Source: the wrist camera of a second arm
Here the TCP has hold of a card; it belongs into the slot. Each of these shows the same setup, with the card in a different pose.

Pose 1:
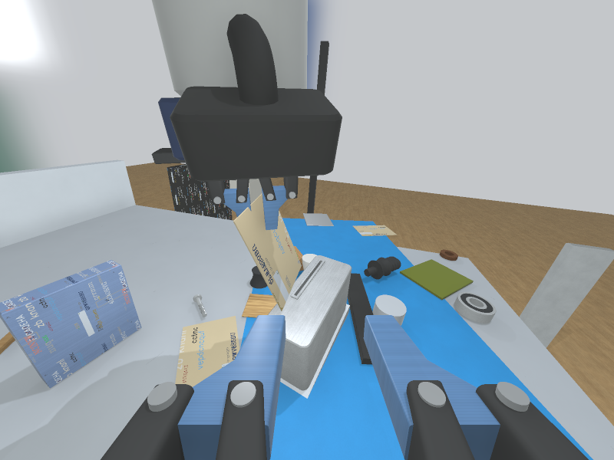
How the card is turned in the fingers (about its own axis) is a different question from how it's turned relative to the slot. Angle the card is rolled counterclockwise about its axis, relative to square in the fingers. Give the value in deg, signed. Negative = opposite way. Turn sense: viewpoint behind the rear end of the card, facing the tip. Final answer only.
-30
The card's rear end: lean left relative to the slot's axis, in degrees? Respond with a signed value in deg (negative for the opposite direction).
+18
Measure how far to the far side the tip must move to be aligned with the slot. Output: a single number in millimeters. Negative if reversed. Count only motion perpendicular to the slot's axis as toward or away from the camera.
+18
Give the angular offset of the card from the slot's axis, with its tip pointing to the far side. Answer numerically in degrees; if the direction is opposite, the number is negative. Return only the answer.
-1
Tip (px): [292, 286]
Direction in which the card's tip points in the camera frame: [0.29, 0.83, 0.48]

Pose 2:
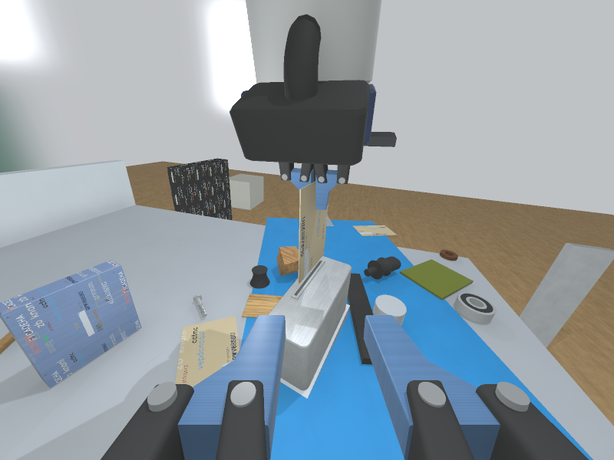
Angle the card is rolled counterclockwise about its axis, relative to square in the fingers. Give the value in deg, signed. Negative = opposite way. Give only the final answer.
-15
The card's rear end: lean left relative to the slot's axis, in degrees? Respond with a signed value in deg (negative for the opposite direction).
-1
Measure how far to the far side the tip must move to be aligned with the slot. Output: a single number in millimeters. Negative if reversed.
-3
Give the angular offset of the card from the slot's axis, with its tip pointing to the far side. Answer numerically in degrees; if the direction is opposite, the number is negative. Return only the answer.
-4
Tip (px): [312, 267]
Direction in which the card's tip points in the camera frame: [-0.03, 0.89, 0.46]

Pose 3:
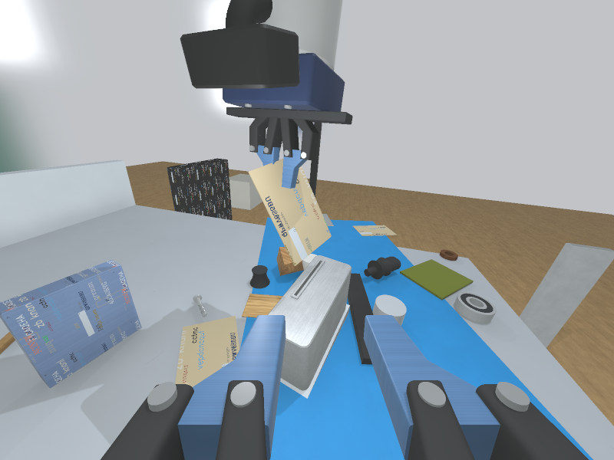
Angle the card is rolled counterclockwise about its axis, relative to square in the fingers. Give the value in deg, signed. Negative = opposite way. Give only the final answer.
-14
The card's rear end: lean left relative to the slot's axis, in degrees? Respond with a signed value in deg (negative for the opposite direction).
+25
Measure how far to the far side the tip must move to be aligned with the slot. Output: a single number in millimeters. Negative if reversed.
-4
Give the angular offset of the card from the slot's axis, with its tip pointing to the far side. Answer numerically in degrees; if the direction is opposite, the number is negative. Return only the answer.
-15
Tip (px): [314, 250]
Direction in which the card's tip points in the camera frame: [0.40, 0.88, 0.24]

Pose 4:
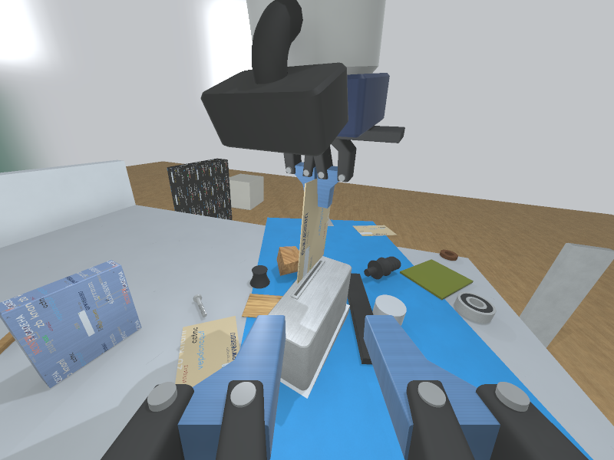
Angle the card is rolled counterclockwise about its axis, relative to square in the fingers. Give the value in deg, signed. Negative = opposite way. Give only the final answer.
0
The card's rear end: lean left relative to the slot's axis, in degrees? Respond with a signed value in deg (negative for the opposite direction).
-4
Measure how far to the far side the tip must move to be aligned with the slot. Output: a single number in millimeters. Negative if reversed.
+3
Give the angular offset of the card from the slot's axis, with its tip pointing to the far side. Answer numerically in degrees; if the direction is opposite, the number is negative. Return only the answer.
-4
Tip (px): [311, 267]
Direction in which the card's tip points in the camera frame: [-0.08, 0.89, 0.45]
